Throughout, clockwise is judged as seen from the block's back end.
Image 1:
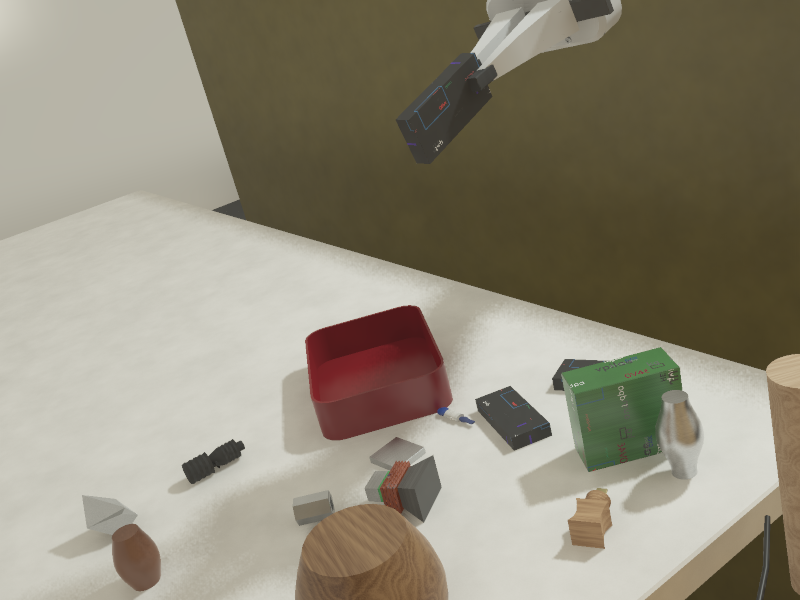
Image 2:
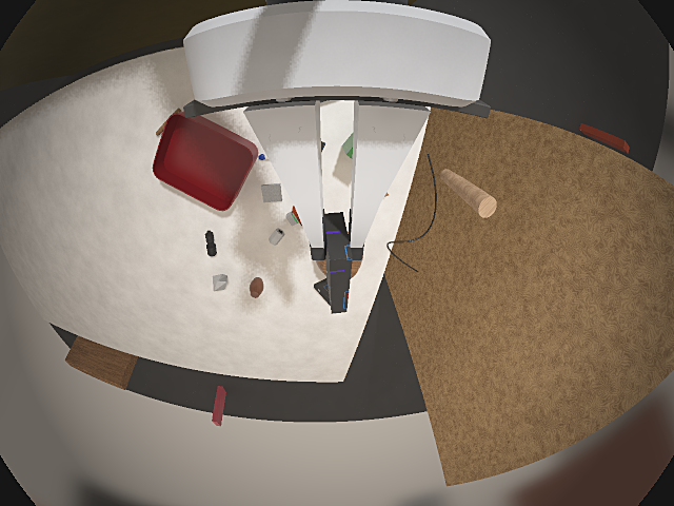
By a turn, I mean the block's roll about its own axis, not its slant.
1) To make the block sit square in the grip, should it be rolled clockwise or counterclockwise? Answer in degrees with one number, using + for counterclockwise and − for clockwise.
-7.5
